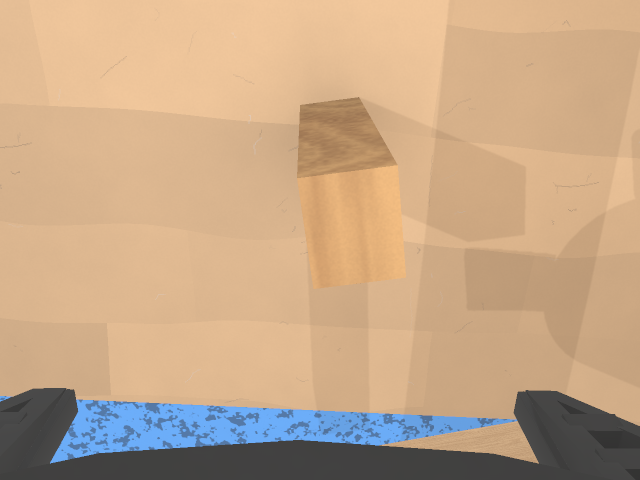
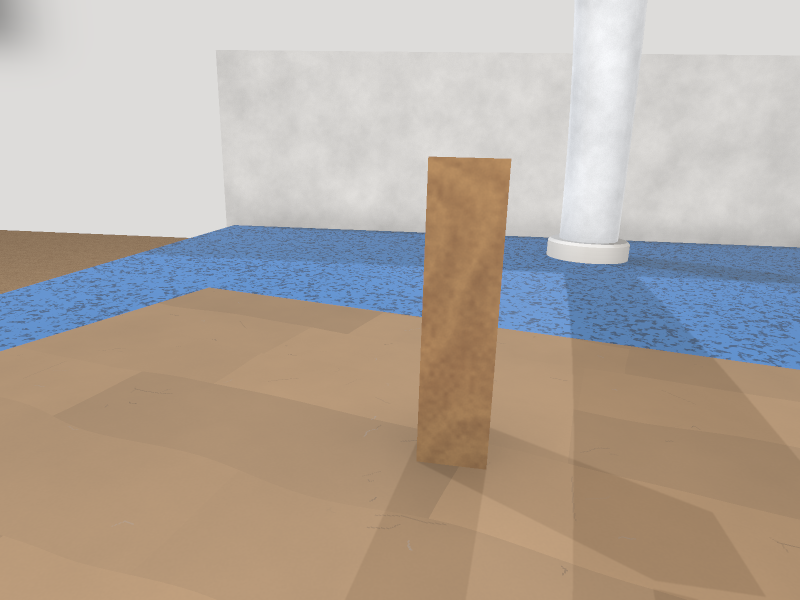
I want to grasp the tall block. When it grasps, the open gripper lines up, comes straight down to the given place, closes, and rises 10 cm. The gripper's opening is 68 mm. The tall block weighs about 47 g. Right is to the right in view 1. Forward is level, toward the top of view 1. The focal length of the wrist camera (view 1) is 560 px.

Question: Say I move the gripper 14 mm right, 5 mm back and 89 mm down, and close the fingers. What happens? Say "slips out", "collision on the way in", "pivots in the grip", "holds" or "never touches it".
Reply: holds
